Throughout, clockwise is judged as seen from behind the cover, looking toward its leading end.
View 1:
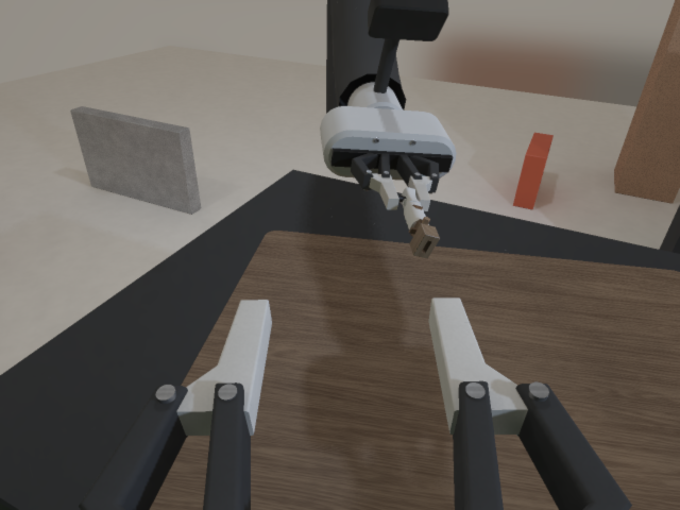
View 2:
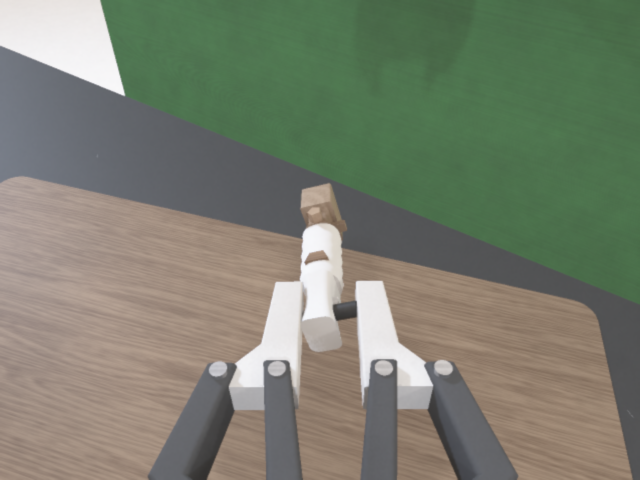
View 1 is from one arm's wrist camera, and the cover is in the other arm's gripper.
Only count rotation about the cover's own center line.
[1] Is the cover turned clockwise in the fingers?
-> No
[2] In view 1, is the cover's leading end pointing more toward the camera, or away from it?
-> Toward
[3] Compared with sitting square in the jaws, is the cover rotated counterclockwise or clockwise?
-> Counterclockwise
